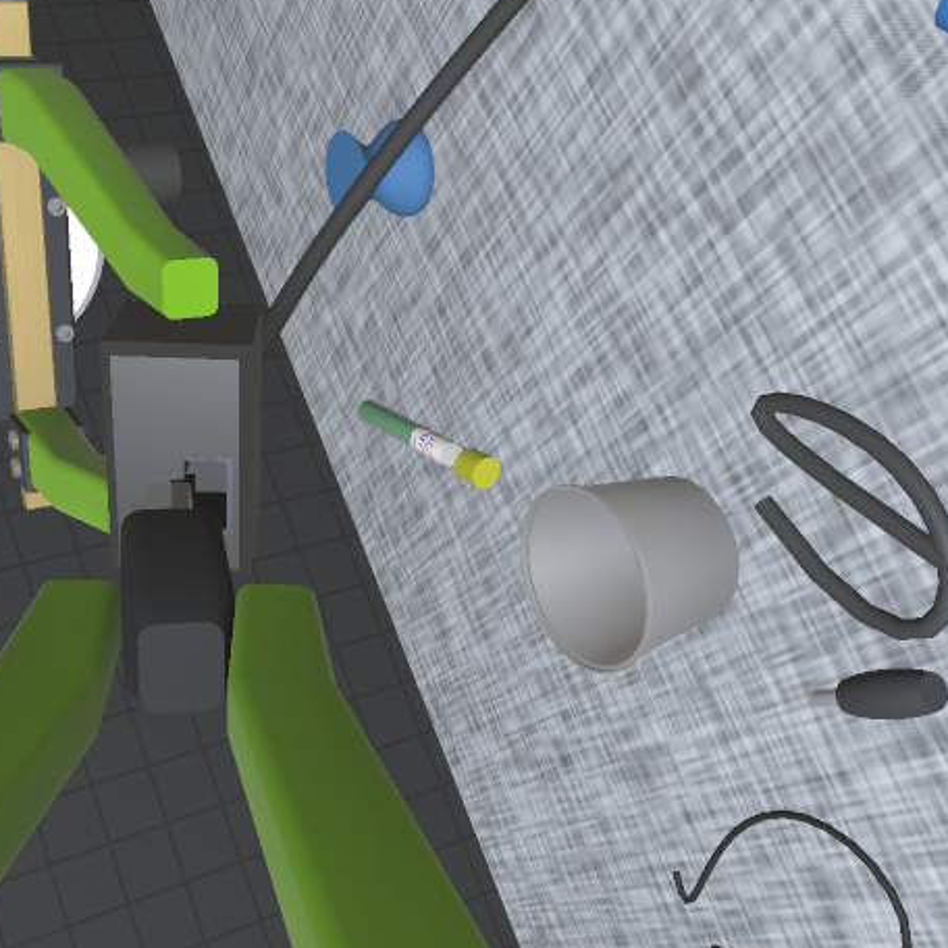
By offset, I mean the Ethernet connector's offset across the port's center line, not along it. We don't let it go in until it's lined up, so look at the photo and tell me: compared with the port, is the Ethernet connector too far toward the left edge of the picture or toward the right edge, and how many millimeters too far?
Toward the left edge, 4.7 mm
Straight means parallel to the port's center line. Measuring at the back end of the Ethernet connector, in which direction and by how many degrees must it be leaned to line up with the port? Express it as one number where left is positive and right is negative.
+9.6°
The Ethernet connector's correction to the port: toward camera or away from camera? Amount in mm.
Away from camera, 2.1 mm.
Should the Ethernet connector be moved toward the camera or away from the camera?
away from the camera
